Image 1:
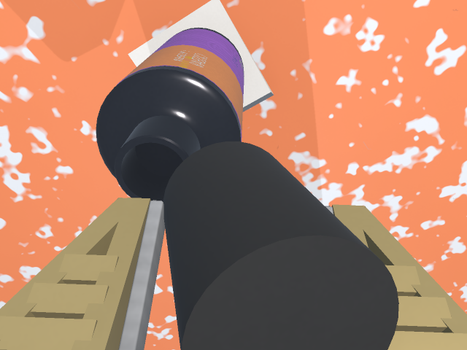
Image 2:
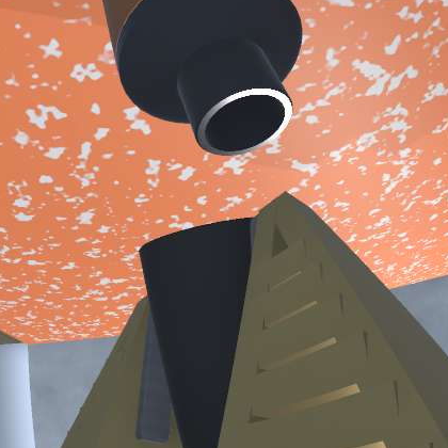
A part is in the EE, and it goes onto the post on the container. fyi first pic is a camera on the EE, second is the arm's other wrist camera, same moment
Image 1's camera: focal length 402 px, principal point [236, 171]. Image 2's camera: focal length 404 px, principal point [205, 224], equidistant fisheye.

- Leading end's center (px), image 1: [228, 203]
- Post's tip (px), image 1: [154, 173]
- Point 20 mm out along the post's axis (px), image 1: [124, 237]
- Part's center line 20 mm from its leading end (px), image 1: [263, 273]
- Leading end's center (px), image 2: [206, 236]
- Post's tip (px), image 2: [245, 124]
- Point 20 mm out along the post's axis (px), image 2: [299, 249]
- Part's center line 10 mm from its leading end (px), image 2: [221, 301]
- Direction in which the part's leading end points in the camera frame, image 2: [-0.21, -0.96, 0.17]
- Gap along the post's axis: 0.0102 m
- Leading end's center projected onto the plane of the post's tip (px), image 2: [189, 180]
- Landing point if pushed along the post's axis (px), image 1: [230, 174]
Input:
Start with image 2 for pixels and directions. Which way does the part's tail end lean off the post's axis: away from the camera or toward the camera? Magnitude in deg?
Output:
Away, 14°
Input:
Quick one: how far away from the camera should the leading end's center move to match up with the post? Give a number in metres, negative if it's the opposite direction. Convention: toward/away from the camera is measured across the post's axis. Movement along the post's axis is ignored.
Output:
-0.0089
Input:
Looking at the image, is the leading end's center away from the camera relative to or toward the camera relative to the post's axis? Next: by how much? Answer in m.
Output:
Away, 0.0089 m
